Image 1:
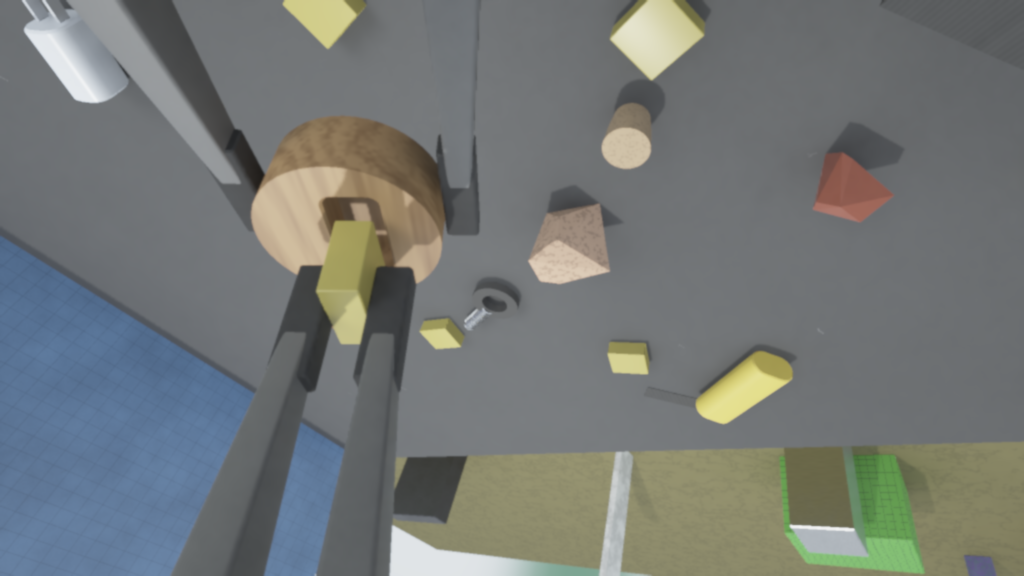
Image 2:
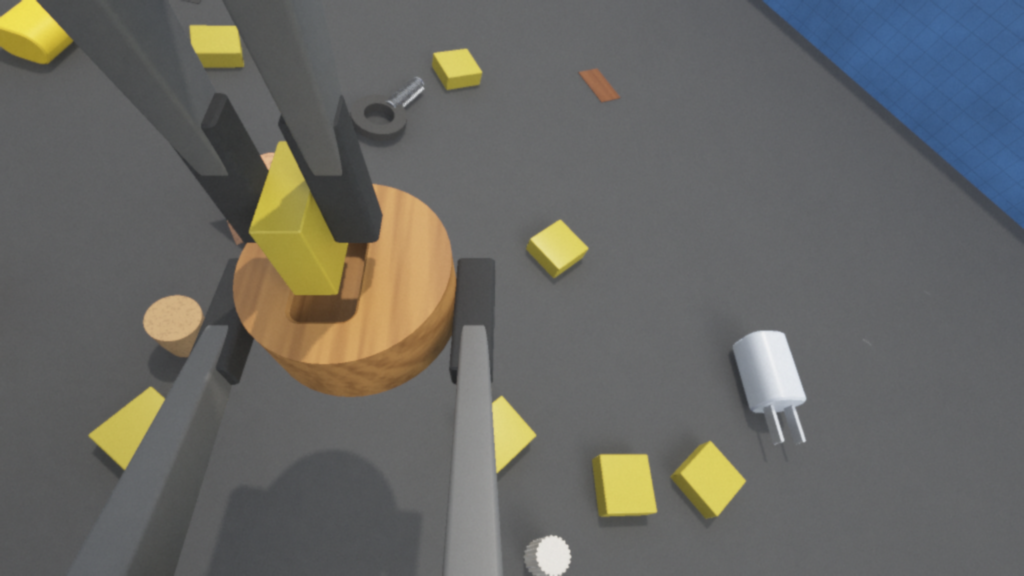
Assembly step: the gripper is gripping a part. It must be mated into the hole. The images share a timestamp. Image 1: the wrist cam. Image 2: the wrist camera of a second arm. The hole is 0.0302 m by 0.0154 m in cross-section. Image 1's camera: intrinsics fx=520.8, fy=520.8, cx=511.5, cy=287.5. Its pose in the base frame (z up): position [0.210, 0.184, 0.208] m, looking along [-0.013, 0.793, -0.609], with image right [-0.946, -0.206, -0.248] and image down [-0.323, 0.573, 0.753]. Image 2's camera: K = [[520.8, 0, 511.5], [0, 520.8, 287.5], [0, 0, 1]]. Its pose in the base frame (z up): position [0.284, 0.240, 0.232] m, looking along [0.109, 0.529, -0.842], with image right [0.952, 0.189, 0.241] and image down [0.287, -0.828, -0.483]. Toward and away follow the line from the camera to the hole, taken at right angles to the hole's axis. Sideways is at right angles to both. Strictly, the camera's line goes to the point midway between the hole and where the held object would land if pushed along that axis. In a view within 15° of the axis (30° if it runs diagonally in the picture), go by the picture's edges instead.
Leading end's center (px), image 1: [363, 251]
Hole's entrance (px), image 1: [360, 238]
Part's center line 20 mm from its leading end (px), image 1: [351, 308]
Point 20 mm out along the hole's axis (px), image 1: [346, 294]
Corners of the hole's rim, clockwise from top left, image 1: [318, 198], [377, 199], [395, 271], [345, 270]
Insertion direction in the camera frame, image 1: [0.01, -0.80, 0.61]
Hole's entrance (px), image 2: [331, 266]
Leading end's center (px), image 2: [326, 251]
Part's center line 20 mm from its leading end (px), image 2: [295, 195]
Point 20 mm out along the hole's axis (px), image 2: [303, 213]
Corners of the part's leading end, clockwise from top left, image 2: [315, 211], [355, 211], [338, 295], [293, 295]
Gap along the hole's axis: 2.6 mm
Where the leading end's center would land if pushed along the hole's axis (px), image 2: [329, 257]
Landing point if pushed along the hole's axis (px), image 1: [365, 244]
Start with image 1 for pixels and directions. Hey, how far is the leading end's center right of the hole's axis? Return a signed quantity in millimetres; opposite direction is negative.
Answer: +1.8
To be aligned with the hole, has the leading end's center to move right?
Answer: No
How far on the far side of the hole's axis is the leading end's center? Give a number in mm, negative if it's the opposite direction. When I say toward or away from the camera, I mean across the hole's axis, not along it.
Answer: +2.1
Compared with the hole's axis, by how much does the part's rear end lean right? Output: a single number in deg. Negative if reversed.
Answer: +1
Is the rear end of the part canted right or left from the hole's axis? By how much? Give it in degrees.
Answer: Right, 1 degree
